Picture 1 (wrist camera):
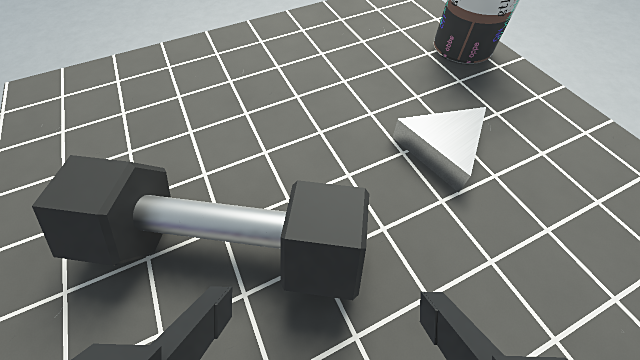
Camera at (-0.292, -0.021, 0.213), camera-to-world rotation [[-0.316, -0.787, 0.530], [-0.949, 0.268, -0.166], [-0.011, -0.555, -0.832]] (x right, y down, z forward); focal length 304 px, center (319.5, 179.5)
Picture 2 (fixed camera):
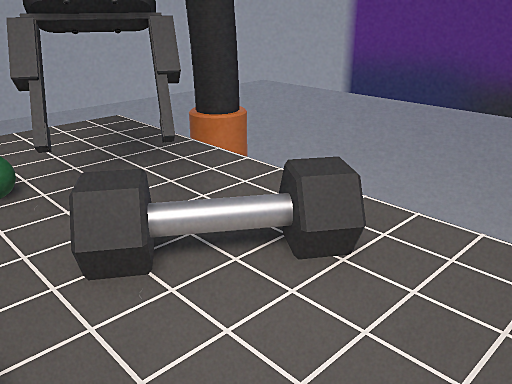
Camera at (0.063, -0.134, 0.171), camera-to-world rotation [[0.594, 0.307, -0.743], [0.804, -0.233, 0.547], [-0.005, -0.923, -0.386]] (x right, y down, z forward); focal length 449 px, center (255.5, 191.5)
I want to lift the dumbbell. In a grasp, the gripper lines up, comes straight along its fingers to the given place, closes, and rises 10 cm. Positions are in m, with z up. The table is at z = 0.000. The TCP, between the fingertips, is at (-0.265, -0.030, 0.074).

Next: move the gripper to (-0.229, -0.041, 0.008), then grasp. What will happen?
It swings in the fingers, since they grip too far from its center of mass.

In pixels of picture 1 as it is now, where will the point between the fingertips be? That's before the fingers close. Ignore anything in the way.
(322, 266)

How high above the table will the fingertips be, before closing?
0.008 m

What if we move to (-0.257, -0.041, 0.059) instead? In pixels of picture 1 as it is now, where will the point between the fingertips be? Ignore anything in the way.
(340, 285)

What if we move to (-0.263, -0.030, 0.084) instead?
(323, 293)

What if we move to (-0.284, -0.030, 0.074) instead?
(340, 350)

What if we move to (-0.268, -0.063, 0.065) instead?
(394, 290)
